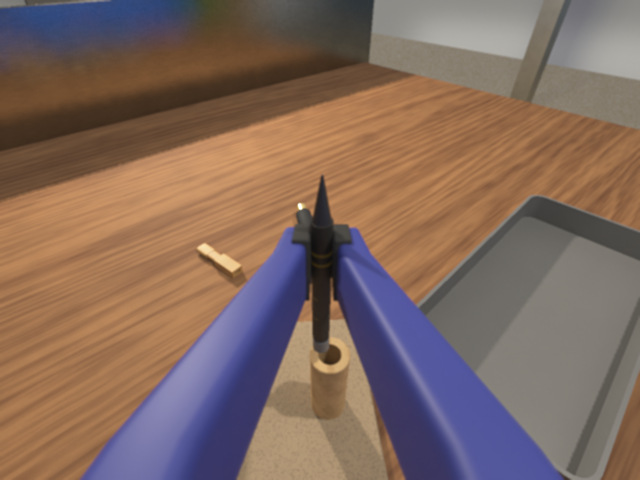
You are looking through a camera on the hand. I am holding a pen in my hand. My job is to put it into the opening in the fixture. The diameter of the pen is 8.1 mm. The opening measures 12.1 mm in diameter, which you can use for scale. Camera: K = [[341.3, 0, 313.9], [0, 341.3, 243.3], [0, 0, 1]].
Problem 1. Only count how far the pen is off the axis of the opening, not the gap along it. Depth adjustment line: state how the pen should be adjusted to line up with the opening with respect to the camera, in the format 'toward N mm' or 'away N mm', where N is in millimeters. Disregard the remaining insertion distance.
away 1.9 mm
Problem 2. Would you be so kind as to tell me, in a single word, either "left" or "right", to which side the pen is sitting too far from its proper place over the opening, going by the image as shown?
left
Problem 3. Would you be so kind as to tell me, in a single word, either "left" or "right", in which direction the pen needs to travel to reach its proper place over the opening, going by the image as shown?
right
